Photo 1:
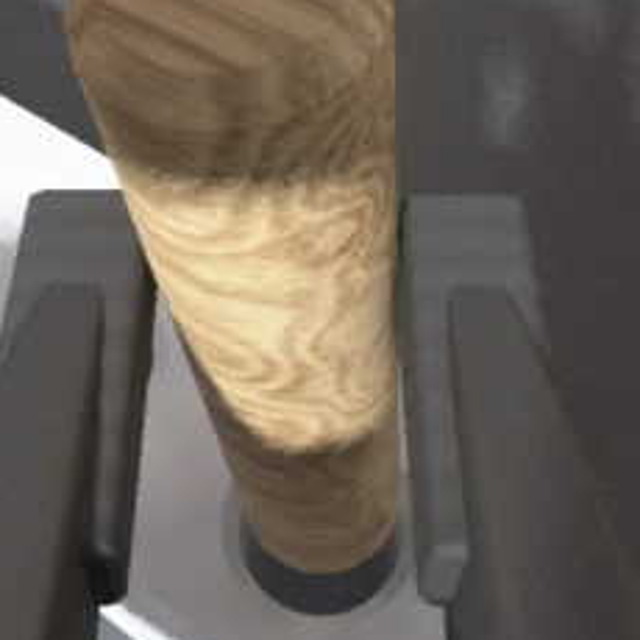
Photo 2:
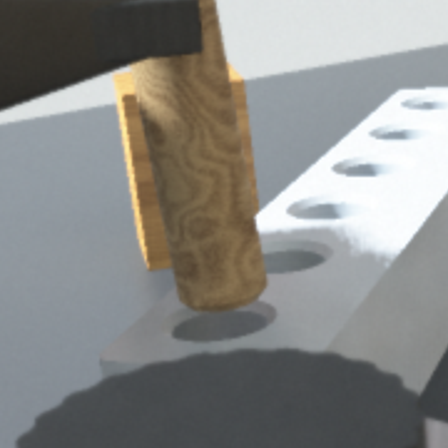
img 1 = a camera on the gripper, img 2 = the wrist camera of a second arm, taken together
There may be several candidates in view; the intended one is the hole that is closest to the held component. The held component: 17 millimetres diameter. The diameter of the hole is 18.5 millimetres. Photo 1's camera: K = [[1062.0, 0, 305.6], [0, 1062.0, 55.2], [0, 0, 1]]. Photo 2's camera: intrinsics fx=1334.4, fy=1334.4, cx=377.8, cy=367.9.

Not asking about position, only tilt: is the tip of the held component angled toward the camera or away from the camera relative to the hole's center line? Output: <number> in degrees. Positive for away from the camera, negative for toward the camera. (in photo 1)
3

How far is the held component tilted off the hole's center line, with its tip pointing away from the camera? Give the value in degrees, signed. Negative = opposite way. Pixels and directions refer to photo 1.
3

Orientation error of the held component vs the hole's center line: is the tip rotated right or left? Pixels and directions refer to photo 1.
right

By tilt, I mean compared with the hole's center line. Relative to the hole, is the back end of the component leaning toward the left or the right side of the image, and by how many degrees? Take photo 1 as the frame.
Toward the left side, 4 degrees

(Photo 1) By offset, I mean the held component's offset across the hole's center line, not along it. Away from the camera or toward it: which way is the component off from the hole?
away
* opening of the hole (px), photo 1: (320, 521)
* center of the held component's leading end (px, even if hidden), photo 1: (323, 494)
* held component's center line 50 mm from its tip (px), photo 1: (282, 281)
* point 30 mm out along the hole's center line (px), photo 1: (322, 405)
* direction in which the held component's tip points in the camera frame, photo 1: [0.07, 0.63, 0.77]
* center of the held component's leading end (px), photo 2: (225, 301)
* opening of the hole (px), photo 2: (219, 319)
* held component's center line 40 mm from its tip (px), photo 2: (183, 90)
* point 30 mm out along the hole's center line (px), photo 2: (198, 165)
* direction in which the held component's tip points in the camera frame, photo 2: [0.15, 0.93, 0.35]
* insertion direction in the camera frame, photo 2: [0.08, 0.91, 0.40]
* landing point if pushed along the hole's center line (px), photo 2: (227, 318)
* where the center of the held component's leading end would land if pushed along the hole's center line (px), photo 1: (323, 506)

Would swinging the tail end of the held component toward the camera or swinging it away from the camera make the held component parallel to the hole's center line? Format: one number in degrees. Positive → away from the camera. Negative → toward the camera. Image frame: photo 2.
-3

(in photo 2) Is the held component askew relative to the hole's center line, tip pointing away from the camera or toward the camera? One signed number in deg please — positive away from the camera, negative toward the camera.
-3
